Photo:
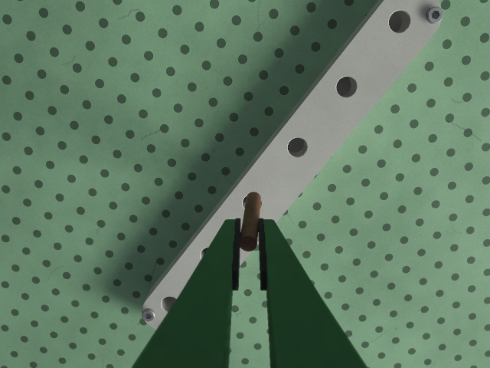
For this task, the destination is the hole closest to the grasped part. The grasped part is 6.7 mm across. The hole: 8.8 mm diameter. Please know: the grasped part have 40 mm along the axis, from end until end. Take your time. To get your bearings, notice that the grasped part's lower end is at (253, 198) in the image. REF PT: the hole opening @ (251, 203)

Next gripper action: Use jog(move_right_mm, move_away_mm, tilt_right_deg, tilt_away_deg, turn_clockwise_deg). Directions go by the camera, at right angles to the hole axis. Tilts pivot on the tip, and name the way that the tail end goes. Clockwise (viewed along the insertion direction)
jog(-1.0, 4.8, 4, -8, 0)
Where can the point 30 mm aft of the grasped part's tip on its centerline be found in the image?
(249, 231)
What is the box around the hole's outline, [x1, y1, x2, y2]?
[242, 194, 261, 212]
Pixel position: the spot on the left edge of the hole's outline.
(242, 203)
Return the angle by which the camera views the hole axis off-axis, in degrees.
18 degrees
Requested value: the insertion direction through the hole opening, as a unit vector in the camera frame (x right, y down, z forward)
[0.00, -0.28, 0.96]
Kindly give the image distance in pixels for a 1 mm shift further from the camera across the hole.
2.0
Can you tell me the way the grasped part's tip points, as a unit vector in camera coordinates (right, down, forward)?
[0.06, -0.41, 0.91]
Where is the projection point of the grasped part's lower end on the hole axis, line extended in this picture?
(251, 208)
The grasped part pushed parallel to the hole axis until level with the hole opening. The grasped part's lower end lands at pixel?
(253, 193)
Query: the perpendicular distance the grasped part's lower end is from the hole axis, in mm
4.9 mm
